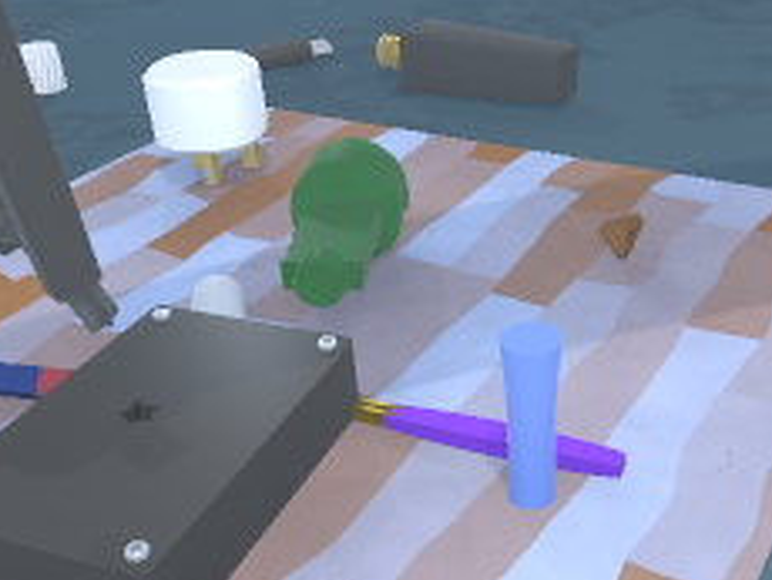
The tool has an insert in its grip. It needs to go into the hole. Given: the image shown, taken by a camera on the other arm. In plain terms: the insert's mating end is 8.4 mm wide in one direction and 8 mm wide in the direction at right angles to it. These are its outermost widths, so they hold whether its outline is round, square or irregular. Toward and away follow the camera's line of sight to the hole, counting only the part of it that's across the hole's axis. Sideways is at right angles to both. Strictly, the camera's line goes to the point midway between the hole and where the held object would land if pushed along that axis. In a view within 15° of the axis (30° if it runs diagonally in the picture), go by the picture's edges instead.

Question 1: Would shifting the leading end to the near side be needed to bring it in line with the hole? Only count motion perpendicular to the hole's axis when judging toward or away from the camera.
yes

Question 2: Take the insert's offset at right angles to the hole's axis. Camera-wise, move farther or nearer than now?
Nearer

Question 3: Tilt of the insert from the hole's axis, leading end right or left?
right

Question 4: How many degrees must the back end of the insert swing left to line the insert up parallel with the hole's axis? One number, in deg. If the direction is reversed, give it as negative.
-19

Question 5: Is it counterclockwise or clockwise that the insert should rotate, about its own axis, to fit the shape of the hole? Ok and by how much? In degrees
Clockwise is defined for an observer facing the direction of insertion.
Can't tell exactly from this view: probably between 4 degrees clockwise and 37 degrees counterclockwise. A closer look or another angle would help.

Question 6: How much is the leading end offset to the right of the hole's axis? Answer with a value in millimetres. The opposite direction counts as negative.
-2.1

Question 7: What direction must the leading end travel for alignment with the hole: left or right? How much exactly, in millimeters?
2.1 mm right
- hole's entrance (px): (138, 412)
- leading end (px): (103, 320)
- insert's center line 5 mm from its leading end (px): (91, 306)
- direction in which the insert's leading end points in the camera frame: [0.26, 0.62, 0.74]
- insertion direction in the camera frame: [0.04, 0.83, 0.55]
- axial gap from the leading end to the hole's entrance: 24.3 mm
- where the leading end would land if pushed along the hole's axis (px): (127, 406)
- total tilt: 21 degrees
